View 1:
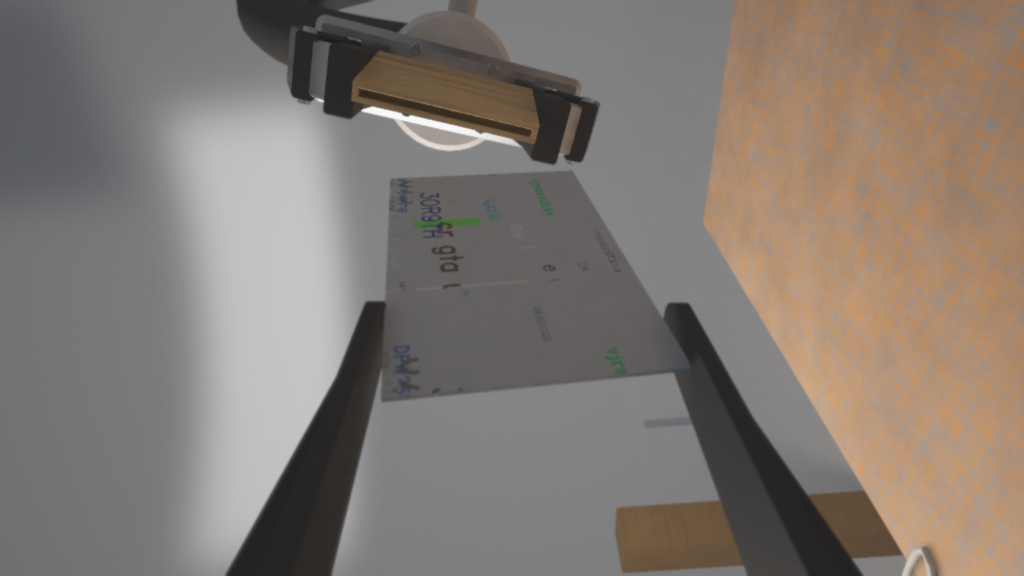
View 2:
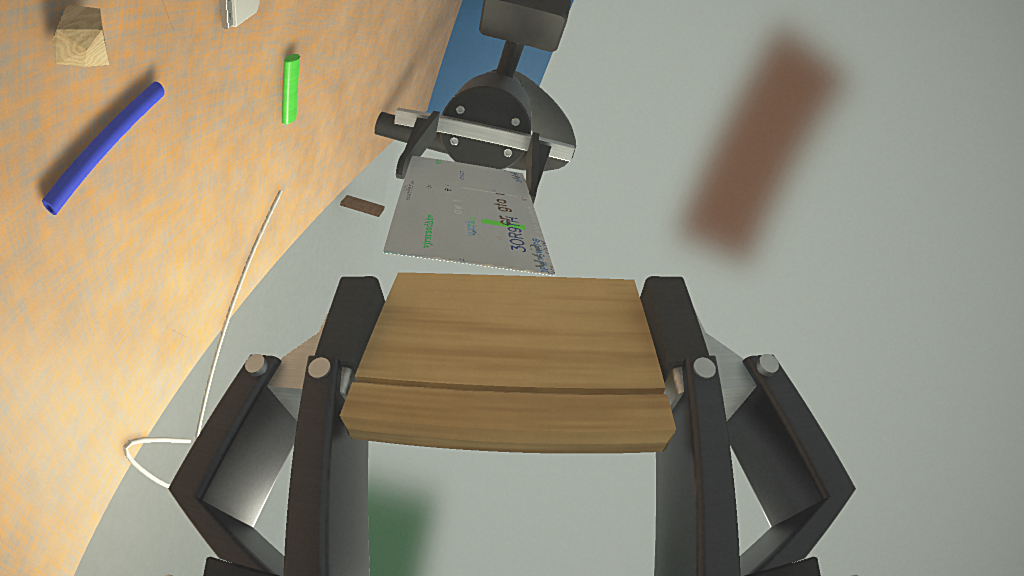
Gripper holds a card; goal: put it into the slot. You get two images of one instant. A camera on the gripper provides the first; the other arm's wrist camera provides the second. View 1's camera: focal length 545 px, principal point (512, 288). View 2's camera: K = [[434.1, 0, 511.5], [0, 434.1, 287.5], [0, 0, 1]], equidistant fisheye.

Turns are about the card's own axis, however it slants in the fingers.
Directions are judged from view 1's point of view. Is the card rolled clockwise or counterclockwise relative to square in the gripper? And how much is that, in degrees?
0°
